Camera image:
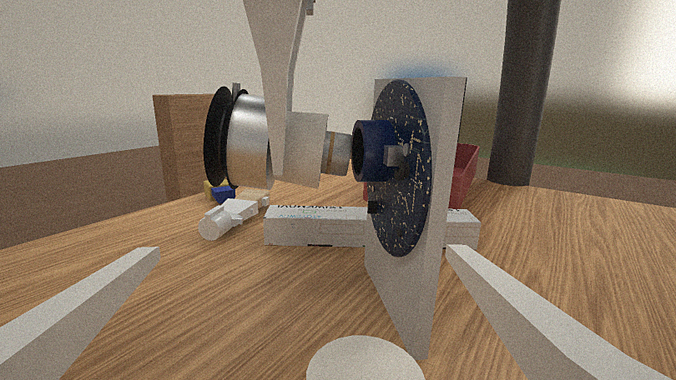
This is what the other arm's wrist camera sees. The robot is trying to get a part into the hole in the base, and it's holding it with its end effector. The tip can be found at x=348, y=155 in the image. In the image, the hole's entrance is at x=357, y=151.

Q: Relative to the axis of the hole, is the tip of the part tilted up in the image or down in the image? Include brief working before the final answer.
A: Tip at x=348, y=155
50 mm back along its center line: x=264, y=143
If it were straight, that would be at x=262, y=156
The difference has a component of 13.3 px up in the image
At about 1.75 px/mm, that's 13.3 / 1.75 = 7.6 mm
Its rear end leans asin(7.6 / 50) = 9° that way, so its tip points down in the image
Answer: down

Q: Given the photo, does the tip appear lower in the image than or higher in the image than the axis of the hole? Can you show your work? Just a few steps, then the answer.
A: Tip at x=348, y=155, hole at x=357, y=151
Gap along the axis ≈ 3.3 mm
Pushed straight in, it lands at x=354, y=155
Its miss has a component of 4.2 px down in the image
Scale that way ≈ 1.75 px/mm
Offset = 4.2 / 1.75 = 2.4 mm
Answer: lower

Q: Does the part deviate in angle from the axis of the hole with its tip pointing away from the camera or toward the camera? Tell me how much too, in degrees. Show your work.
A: If it were straight, the part would be seen about 78° from end-on
It's seen about 86° from end-on
Its rear end leans 86 - 78 = 8° away from the camera, so its tip points toward the camera
Answer: toward, 8°
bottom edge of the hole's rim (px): x=357, y=173
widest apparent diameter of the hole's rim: 45 px
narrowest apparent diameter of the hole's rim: 11 px
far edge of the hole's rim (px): x=352, y=151
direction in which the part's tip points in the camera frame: [0.99, 0.14, 0.02]
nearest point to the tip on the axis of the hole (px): x=351, y=151
